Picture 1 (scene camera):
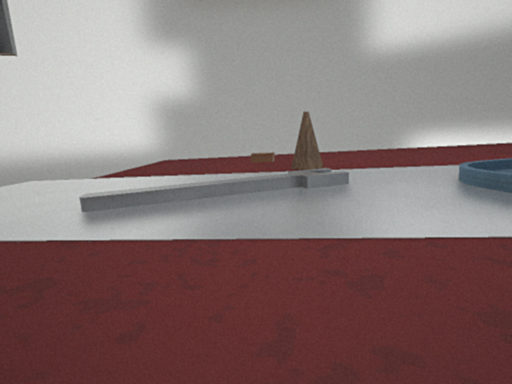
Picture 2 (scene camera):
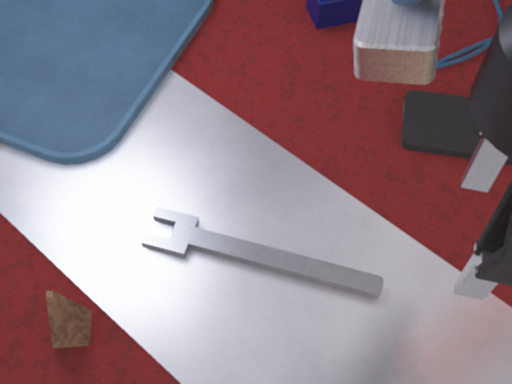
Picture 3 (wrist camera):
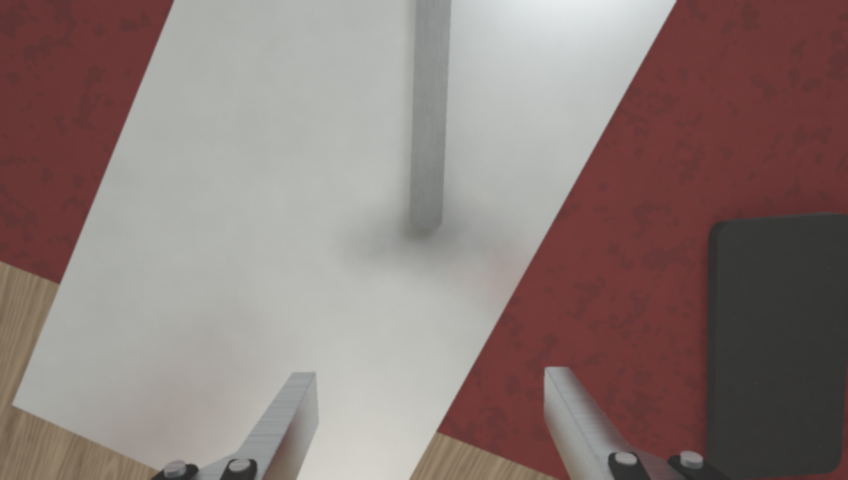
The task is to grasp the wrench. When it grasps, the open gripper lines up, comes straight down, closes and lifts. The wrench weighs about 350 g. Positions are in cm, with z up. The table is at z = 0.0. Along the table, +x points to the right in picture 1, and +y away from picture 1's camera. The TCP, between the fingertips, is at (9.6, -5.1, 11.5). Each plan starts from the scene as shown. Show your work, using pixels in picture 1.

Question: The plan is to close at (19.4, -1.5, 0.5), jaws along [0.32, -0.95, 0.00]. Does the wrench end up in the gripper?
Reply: Open fingertips: (167, 186) and (171, 203)
Their height above the table: 0.5 cm
Way in: clear.
The fingers overlap it by 0.5 cm from their tips.
Width at the pads: 1.7 cm
Once gripped, the pads press on it head-on.
Weight: about 350 g
Center of mass: (237, 186), 5.5 cm horizontally from the middle of where it's gripped
The pads can hold that.
Answer: Yes.

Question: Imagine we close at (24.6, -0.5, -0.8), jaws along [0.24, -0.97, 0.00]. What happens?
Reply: Open fingertips: (228, 194) and (246, 215)
Their height above the table: -0.8 cm
Way in: a finger hits the table at (232, 206).
Answer: A finger hits the table on the way in.

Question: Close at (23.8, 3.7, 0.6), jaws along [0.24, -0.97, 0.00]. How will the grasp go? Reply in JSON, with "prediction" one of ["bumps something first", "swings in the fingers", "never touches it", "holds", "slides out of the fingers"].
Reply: Open fingertips: (224, 174) and (238, 185)
Their height above the table: 0.6 cm
Way in: a finger hits the wrench at (250, 181).
Answer: {"prediction": "bumps something first"}

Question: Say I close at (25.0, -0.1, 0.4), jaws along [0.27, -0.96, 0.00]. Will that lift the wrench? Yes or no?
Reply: Open fingertips: (231, 181) and (252, 197)
Their height above the table: 0.4 cm
Way in: clear.
The fingers overlap it by 0.7 cm from their tips.
Width at the pads: 1.7 cm
Once gripped, the pads press on it head-on.
Weight: about 350 g
Center of mass: (237, 186), 0.2 cm horizontally from the middle of where it's gripped
The pads can hold that.
Answer: Yes

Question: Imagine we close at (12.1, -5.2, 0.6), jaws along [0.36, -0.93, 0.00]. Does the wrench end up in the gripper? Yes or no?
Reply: Open fingertips: (58, 198) and (21, 224)
Their height above the table: 0.6 cm
Way in: clear.
Between the pads: nothing. They close 1.0 cm to the side of it.
Answer: No

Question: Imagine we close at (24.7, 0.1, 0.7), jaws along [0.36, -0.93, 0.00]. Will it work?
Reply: Open fingertips: (224, 178) and (253, 192)
Their height above the table: 0.7 cm
Way in: clear.
The fingers overlap it by 0.4 cm from their tips.
Width at the pads: 1.8 cm
Once gripped, the pads press on it head-on.
Weight: about 350 g
Center of mass: (237, 186), 0.0 cm horizontally from the middle of where it's gripped
The pads can hold that.
Answer: Yes
